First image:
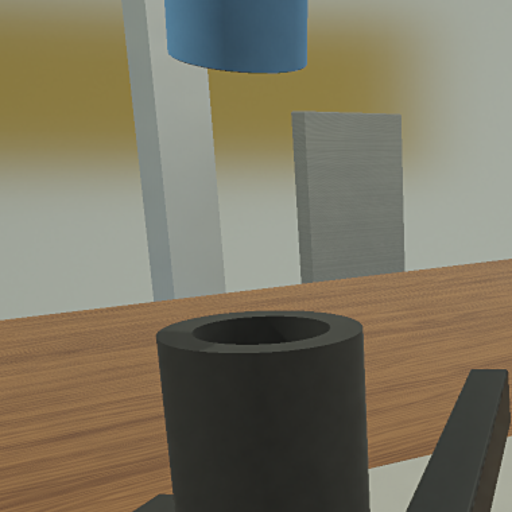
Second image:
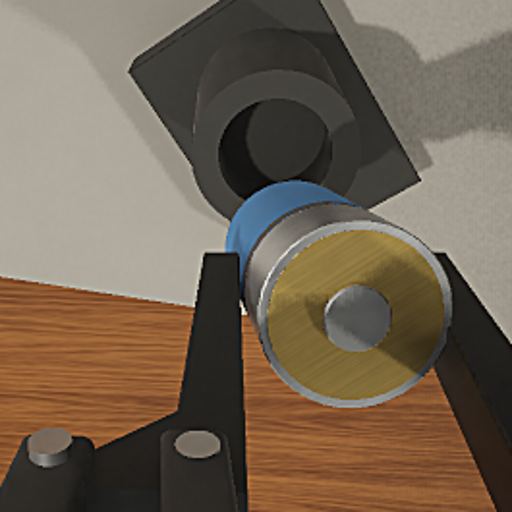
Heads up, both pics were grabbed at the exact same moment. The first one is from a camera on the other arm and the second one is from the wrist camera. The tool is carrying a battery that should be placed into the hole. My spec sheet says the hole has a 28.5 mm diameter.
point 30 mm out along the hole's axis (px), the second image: (282, 198)
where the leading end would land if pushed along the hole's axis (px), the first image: (258, 329)
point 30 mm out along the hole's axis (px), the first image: (252, 185)
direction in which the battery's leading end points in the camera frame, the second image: [0.00, -0.23, 0.97]
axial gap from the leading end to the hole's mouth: 54.0 mm
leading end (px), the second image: (292, 248)
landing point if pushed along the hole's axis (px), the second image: (276, 157)
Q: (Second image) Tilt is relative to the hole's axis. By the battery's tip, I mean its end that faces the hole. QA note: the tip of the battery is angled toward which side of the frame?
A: Left
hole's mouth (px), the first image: (262, 329)
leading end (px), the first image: (238, 59)
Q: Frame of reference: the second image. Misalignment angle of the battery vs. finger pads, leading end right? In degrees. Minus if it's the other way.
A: -5
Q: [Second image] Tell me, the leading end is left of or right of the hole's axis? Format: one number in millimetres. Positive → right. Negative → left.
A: 0.2
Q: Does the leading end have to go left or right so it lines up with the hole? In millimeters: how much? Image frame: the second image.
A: left, 0.2 mm
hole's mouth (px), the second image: (275, 154)
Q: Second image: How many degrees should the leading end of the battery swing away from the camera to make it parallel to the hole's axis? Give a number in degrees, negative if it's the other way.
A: -13
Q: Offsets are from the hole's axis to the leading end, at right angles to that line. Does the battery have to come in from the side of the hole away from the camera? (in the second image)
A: Yes
